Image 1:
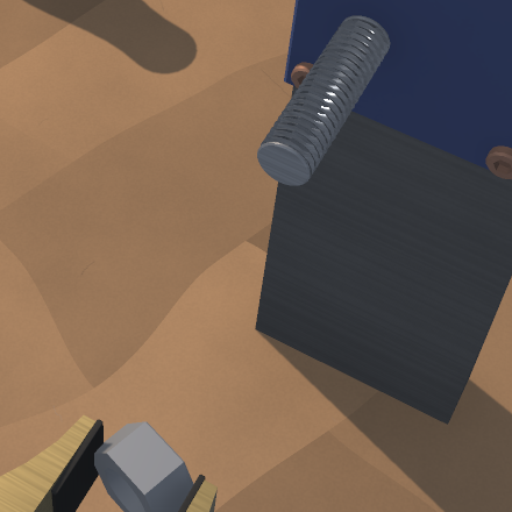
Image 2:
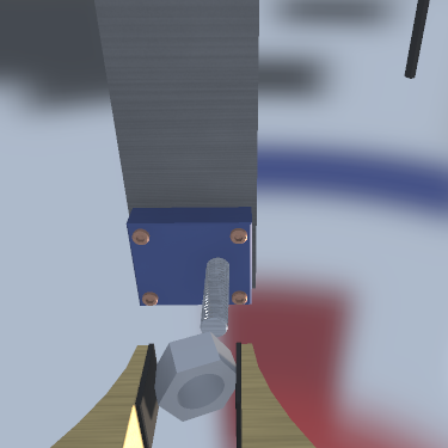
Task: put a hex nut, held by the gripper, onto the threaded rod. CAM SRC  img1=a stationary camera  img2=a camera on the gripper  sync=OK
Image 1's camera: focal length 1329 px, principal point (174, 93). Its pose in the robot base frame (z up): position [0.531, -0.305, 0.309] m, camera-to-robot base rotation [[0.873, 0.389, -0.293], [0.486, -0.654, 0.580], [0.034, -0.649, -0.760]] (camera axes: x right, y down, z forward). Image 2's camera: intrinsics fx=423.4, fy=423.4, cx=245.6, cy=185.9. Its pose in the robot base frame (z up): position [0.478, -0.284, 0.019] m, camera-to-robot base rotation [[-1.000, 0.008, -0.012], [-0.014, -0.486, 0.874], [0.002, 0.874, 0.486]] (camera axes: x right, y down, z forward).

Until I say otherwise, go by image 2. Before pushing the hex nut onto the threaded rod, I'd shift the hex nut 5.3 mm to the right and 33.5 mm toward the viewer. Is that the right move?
No. That move goes the wrong way. Swing the hex nut's back end 19 degrees to the left and 3 degrees away from the viewer, pivoting on its leading end. Shift the hex nut 5.3 mm to the right and 33.5 mm away from the viewer. Then push it straight on.
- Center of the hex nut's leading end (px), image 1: (164, 461)
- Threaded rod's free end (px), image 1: (282, 165)
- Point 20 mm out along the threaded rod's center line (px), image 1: (225, 254)
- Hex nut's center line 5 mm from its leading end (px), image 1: (141, 480)
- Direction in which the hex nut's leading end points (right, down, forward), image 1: [0.75, -0.50, 0.44]
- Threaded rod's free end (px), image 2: (213, 328)
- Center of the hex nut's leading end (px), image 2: (191, 360)
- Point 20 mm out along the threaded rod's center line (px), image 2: (210, 378)
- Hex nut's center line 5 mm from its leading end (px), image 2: (197, 378)
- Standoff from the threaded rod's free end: 40.4 mm
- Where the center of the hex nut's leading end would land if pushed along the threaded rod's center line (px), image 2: (204, 252)
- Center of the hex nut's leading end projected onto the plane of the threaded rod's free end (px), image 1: (272, 282)
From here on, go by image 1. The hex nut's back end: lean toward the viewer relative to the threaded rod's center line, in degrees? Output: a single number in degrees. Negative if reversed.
-5
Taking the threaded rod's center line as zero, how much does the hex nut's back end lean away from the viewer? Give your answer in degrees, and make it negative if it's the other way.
5
